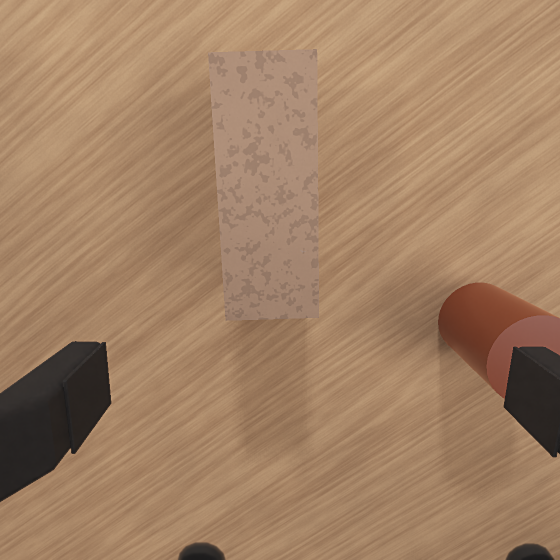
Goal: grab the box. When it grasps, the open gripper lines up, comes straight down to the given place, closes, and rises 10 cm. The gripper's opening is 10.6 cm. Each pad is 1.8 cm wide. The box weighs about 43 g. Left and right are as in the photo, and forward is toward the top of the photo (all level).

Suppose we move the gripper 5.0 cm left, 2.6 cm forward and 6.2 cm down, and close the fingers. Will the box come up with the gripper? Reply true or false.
false
